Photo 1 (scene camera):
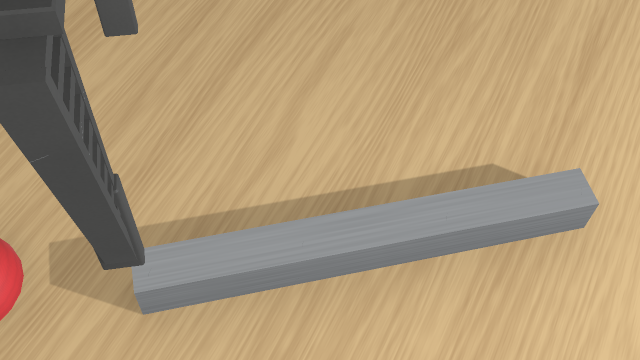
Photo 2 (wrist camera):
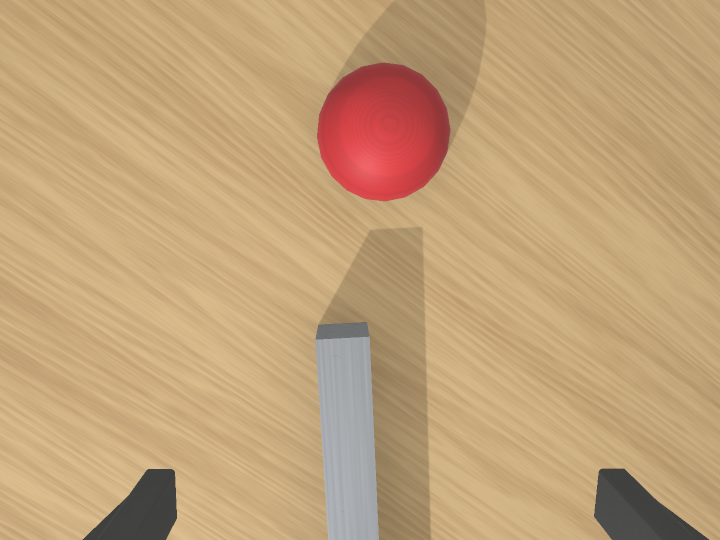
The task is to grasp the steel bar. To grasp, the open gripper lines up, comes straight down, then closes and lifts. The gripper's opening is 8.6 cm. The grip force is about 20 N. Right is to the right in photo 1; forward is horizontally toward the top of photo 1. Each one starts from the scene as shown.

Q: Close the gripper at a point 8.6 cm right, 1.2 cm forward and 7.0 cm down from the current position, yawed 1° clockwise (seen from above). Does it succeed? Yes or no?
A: No

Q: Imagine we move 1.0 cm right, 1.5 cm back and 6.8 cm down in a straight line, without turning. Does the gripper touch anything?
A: No.

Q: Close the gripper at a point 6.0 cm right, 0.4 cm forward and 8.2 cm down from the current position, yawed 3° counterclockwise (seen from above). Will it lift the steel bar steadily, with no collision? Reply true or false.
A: true

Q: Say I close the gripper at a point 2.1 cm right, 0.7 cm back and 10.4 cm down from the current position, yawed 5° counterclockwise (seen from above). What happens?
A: A finger hits the table on the way in.

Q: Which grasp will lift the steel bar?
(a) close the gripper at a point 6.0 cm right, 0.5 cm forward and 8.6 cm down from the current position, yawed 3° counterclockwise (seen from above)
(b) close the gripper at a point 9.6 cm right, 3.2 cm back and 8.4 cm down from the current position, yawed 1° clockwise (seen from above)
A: (a)

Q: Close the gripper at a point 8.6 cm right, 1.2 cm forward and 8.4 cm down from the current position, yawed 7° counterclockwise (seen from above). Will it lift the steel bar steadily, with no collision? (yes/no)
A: yes

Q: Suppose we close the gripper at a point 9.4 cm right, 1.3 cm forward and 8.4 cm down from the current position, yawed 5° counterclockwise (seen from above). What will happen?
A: It's held firmly, and lifts cleanly.

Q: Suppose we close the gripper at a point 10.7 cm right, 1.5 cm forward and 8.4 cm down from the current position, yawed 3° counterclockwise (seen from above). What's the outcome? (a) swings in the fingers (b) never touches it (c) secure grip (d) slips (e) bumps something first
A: c
